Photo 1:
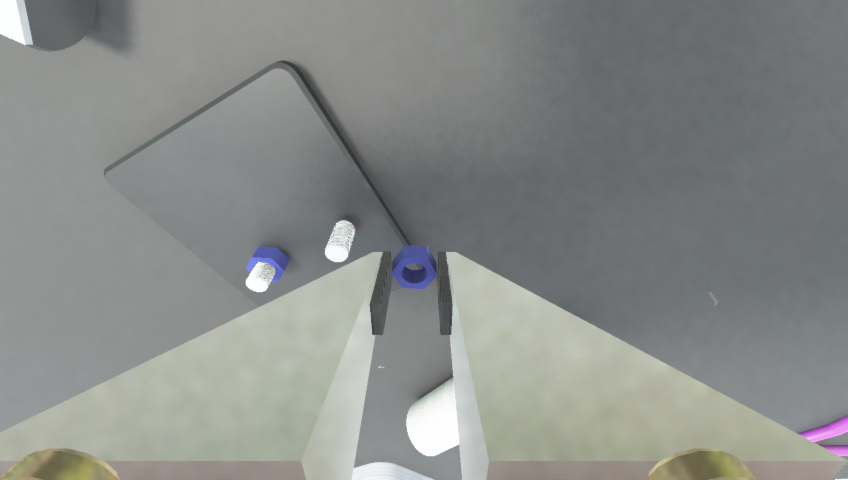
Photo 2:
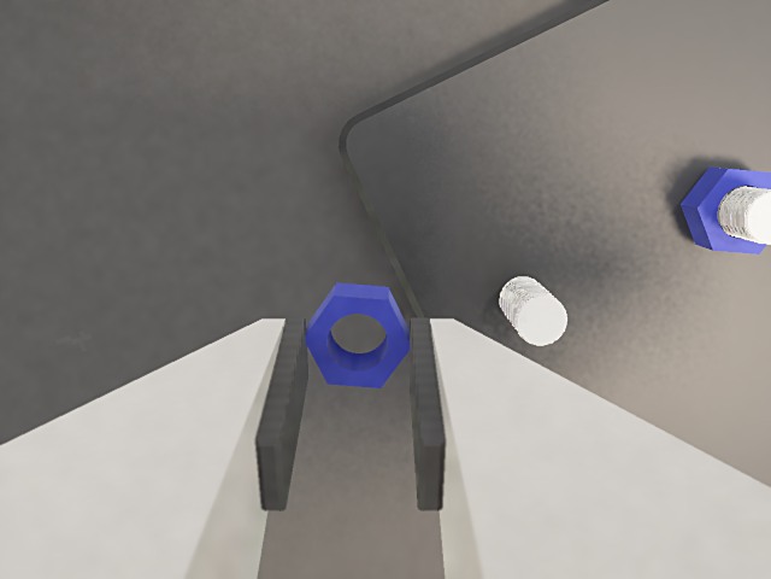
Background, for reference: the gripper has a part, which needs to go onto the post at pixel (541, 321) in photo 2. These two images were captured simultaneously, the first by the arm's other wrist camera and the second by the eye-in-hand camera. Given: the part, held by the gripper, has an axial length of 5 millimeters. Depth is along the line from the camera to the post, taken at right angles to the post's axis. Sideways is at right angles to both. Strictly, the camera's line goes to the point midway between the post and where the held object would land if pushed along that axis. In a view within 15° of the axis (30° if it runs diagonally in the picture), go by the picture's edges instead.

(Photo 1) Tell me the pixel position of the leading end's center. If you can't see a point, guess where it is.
(415, 260)

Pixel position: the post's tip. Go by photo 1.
(336, 254)

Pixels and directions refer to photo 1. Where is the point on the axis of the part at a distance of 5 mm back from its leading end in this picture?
(414, 273)

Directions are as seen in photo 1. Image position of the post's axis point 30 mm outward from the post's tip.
(298, 361)

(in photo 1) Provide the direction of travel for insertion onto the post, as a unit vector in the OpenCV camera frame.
[0.00, -0.62, 0.79]

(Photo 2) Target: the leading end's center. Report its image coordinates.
(359, 326)

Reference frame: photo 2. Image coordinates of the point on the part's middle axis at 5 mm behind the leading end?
(357, 342)

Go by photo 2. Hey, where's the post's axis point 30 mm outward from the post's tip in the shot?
(637, 429)

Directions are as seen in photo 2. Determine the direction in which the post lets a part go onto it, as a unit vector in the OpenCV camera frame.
[0.00, -0.21, 0.98]

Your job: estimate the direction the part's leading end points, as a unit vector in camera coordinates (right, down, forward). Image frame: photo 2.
[0.00, -0.28, 0.96]

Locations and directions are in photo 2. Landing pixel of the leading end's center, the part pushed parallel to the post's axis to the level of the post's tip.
(359, 320)

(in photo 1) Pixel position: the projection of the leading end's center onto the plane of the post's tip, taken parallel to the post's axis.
(415, 254)

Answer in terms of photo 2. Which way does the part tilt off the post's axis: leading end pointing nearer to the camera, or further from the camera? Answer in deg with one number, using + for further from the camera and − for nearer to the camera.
-4

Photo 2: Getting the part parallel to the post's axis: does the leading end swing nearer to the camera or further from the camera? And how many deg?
Further, 4°

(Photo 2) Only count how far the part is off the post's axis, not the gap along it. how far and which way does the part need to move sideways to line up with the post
19.0 mm right

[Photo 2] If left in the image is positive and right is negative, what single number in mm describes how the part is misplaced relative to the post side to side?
+19.0 mm

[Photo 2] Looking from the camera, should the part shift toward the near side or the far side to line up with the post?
Far side

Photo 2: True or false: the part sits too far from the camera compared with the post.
False
